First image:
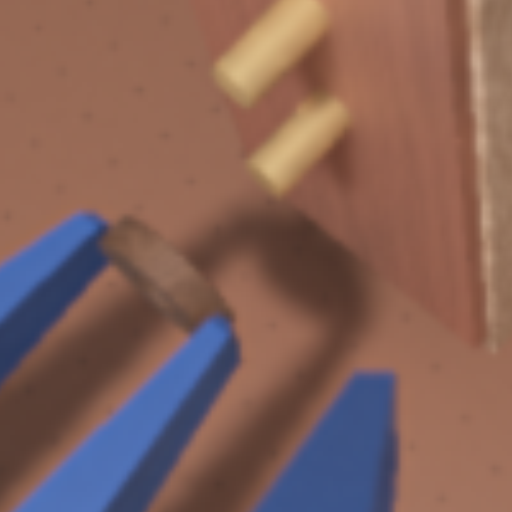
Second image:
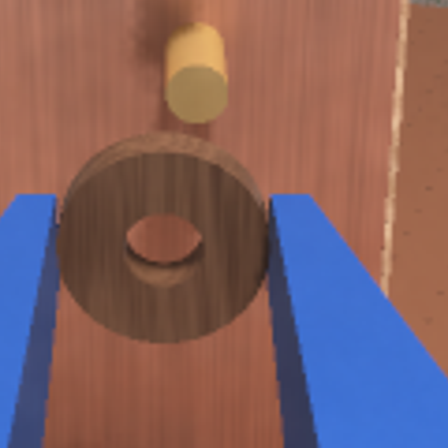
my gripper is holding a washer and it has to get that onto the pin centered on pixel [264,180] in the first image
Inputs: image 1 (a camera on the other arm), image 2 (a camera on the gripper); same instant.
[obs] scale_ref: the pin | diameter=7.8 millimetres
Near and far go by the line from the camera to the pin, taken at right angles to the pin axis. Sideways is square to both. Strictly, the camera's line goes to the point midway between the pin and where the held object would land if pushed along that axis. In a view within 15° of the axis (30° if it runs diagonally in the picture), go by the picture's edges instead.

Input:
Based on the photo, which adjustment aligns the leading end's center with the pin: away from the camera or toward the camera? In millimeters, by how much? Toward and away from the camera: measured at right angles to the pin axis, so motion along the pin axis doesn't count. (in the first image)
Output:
Toward, 10.7 mm

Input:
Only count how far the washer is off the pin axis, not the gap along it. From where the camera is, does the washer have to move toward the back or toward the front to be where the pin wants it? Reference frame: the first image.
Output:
front
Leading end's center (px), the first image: x=180, y=268
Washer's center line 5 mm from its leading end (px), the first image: x=158, y=290
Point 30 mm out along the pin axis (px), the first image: x=133, y=316
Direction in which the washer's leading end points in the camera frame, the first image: [0.66, -0.73, 0.20]
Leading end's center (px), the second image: x=163, y=227
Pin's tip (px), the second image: x=197, y=94
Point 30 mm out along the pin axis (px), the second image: x=202, y=194
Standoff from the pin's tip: 17.8 mm
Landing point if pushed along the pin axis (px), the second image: x=163, y=167
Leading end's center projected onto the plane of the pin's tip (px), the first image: x=254, y=190

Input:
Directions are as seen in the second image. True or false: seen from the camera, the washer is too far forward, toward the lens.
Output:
False

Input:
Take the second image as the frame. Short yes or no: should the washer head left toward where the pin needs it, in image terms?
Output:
No
